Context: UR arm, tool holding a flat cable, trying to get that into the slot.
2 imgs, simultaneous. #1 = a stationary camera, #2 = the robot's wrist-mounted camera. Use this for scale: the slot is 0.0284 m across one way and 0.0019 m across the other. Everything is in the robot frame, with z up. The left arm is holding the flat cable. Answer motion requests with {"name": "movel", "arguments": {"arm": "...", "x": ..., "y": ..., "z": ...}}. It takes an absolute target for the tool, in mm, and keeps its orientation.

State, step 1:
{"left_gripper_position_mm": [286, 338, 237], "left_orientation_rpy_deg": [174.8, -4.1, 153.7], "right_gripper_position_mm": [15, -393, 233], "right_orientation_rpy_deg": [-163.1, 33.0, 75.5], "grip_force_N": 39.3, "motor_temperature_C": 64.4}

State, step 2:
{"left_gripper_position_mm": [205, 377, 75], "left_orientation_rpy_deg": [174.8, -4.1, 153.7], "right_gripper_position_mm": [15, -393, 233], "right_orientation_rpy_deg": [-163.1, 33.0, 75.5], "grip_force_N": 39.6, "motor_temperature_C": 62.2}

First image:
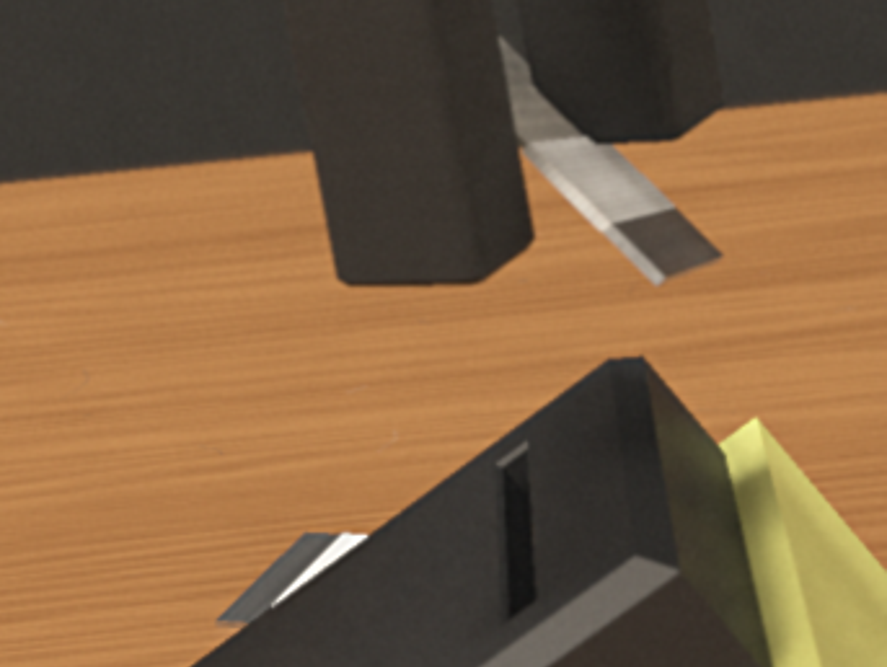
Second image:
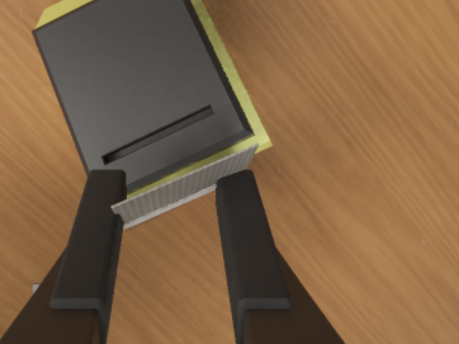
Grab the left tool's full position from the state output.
[205, 377, 75]
